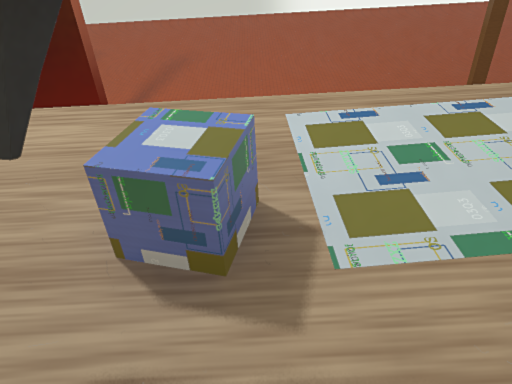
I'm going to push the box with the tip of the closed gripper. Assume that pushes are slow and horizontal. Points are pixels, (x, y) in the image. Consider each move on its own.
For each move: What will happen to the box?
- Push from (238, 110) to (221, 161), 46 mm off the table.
It slides, and turns clockwise by about 20° (seen from above).
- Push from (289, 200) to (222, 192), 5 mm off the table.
It slides, and turns counterclockwise by about 35° (seen from above).
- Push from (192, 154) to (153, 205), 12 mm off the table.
It slides, and turns counterclockwise by about 25° (seen from above).
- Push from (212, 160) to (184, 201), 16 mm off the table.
It slides, and turns counterclockwise by about 5° (seen from above).
